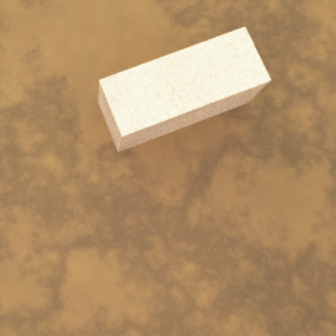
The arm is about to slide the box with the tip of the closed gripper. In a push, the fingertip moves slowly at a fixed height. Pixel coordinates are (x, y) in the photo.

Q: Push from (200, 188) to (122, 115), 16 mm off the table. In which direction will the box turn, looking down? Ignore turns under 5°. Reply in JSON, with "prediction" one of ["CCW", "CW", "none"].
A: {"prediction": "CW"}
